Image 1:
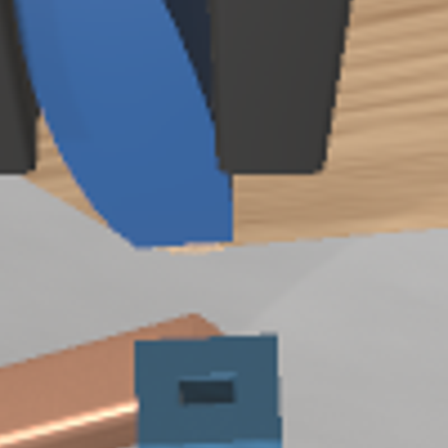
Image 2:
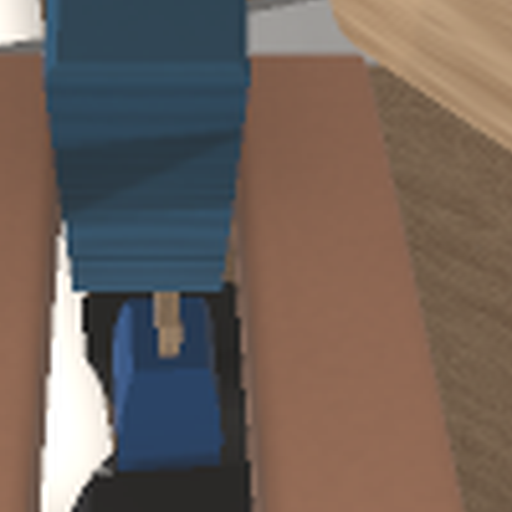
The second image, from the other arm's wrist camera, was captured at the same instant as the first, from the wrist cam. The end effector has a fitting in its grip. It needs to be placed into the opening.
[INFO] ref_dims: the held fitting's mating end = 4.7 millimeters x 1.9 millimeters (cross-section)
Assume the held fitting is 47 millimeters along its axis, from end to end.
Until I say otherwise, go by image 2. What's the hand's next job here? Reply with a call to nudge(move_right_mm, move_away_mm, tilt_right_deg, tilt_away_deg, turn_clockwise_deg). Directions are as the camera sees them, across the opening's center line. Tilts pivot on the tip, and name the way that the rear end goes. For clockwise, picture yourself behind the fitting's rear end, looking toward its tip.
nudge(-2.0, 0.0, 0, 8, -3)
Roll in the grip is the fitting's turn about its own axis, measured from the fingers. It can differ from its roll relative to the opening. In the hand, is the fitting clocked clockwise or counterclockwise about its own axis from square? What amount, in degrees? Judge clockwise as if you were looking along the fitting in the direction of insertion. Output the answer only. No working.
0 deg
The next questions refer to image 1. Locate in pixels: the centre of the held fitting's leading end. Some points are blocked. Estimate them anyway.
(197, 242)
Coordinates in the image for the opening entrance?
(207, 389)
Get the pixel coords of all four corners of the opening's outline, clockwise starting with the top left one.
(179, 378), (234, 376), (235, 401), (180, 403)
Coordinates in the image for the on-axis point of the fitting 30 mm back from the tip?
(124, 42)
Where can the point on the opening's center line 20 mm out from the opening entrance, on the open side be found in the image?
(200, 291)
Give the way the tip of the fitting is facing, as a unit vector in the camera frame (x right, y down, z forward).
[0.14, 0.26, 0.96]
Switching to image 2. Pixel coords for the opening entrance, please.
(146, 210)
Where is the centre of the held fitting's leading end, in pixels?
(168, 306)
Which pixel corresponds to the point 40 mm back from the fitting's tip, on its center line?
(164, 451)
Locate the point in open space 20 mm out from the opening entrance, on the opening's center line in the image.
(146, 289)
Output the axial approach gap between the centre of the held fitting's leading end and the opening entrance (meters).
0.0249 m
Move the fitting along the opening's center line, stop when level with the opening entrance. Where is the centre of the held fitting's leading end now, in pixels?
(173, 210)
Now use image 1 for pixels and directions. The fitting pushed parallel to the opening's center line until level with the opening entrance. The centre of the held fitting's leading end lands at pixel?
(206, 370)
